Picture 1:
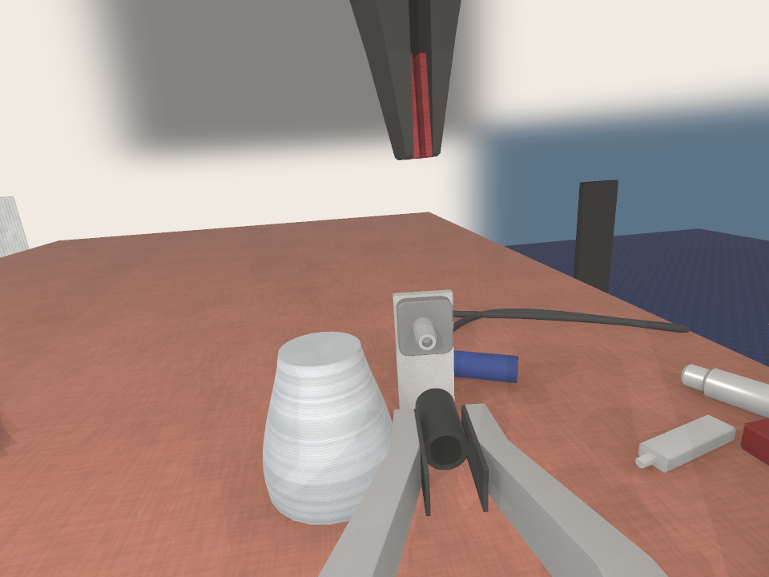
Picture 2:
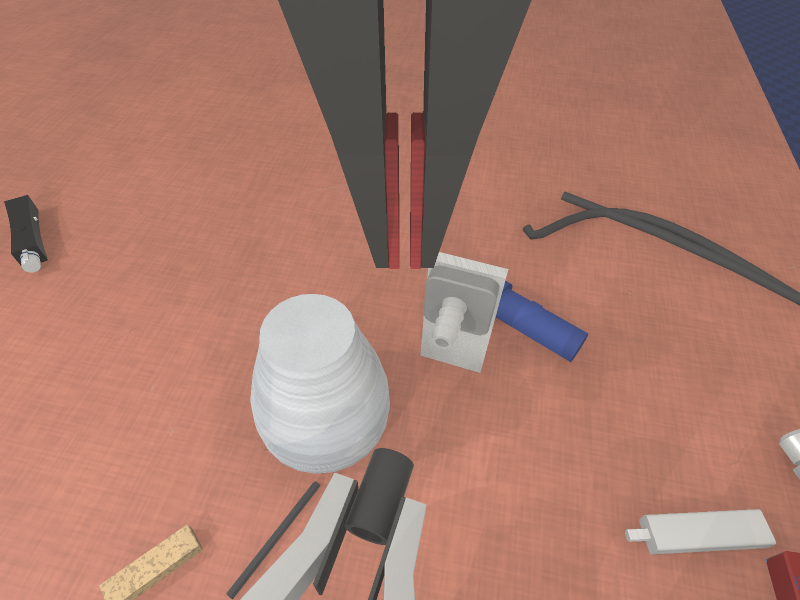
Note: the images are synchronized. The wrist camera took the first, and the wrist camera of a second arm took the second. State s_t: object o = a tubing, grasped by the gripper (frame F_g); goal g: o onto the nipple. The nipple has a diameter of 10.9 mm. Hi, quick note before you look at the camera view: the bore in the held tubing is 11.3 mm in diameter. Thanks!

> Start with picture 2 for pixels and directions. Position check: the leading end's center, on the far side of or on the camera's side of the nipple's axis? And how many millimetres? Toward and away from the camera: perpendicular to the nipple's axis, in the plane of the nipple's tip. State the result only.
4.1 mm to the far side
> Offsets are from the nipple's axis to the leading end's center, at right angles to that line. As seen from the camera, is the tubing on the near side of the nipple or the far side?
far
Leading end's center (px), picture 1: x=434, y=405
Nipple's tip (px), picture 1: x=427, y=342
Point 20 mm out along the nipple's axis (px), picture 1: x=432, y=360
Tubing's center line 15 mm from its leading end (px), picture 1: x=440, y=428
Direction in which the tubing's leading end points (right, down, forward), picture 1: [-0.03, -0.28, 0.96]
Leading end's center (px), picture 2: x=393, y=458
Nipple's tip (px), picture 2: x=441, y=342
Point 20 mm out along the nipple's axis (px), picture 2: x=427, y=383
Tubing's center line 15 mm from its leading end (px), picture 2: x=379, y=499
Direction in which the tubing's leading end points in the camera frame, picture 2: [0.32, -0.73, 0.60]
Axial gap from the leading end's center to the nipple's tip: 50.6 mm
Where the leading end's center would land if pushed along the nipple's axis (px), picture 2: x=433, y=345
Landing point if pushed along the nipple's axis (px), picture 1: x=421, y=349
